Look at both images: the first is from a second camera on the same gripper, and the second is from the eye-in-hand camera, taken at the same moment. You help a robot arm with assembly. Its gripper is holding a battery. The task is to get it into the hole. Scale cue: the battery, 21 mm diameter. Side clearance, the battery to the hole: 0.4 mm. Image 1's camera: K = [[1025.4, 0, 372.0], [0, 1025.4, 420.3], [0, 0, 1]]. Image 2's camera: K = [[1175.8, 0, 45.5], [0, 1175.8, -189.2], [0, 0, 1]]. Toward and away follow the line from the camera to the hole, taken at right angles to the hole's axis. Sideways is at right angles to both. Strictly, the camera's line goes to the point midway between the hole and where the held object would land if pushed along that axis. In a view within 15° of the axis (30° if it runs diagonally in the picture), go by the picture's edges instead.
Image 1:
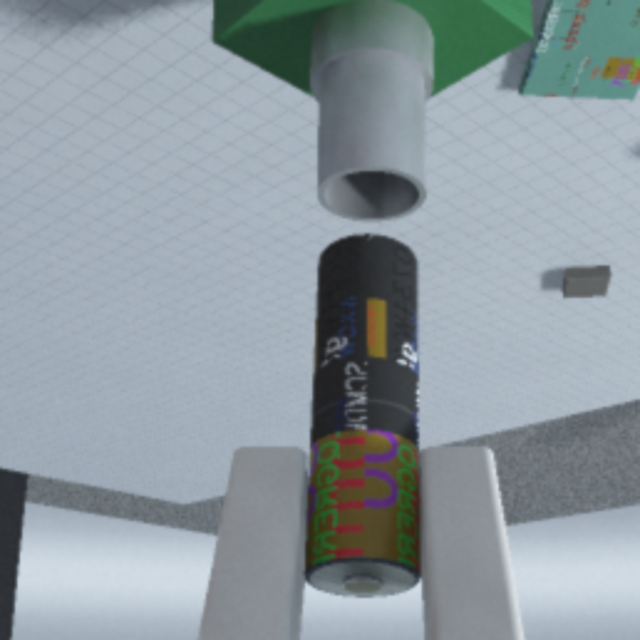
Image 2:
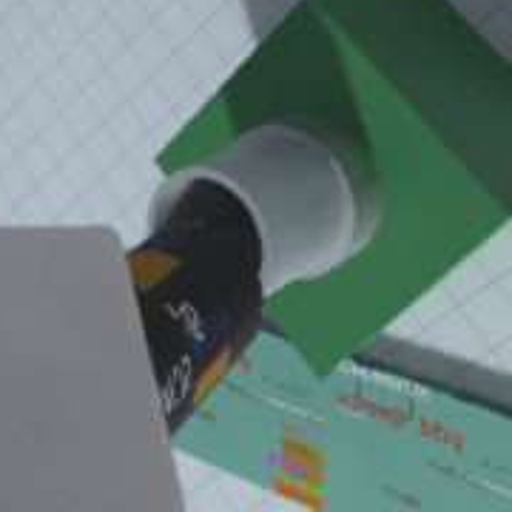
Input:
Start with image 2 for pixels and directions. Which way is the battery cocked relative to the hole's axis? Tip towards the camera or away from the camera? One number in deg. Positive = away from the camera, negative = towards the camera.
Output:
10
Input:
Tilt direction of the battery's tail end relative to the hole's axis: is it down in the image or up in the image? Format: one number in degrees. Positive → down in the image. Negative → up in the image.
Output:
6
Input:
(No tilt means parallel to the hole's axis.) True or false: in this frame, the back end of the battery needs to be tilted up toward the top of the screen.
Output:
True
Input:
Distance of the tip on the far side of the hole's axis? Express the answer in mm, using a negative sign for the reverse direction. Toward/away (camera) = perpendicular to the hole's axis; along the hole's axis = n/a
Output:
-10.5
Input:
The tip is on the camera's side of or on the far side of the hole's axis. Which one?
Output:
camera's side
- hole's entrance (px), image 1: (371, 195)
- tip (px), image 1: (367, 263)
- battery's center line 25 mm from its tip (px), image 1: (366, 365)
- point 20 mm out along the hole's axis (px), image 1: (371, 275)
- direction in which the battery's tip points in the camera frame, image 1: [0.01, -0.88, 0.47]
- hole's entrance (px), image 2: (206, 240)
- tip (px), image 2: (198, 290)
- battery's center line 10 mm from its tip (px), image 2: (174, 313)
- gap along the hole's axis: 22.8 mm
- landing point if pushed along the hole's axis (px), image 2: (268, 250)
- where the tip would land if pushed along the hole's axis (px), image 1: (368, 168)
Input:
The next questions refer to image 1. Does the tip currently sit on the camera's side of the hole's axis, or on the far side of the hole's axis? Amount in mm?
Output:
12.0 mm to the camera's side
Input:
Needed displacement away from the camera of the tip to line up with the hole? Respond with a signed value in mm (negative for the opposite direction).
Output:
12.0
